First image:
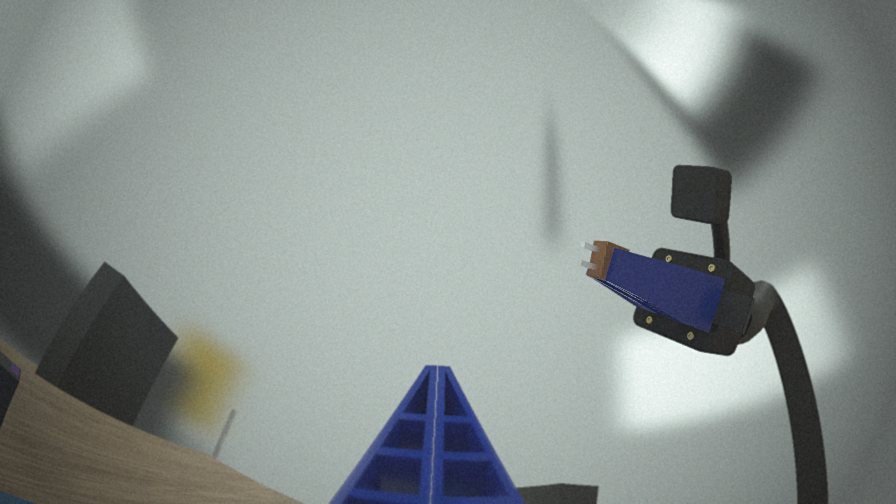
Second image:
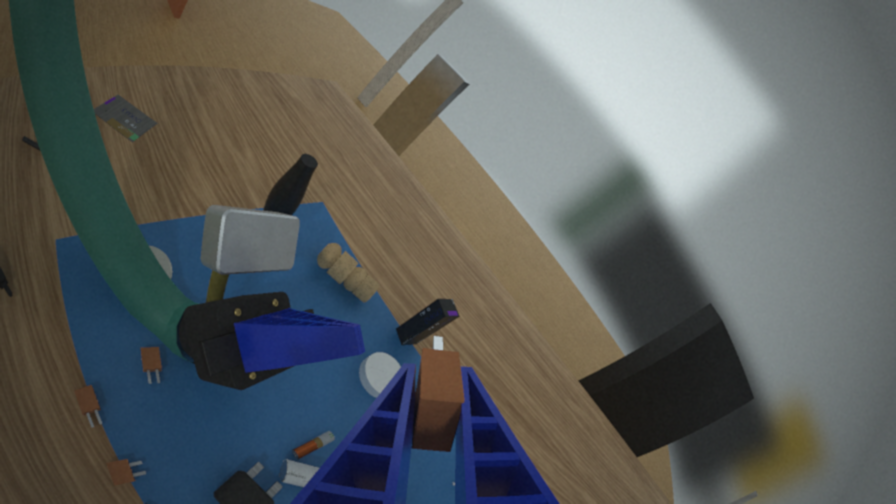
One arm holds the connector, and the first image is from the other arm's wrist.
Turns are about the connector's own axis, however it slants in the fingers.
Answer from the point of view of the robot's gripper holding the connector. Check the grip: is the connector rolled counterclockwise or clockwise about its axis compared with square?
Clockwise
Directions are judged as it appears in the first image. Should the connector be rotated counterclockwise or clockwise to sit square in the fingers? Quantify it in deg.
6° clockwise
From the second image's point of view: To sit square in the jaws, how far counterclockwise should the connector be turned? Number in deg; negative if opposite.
6
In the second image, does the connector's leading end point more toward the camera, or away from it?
Away
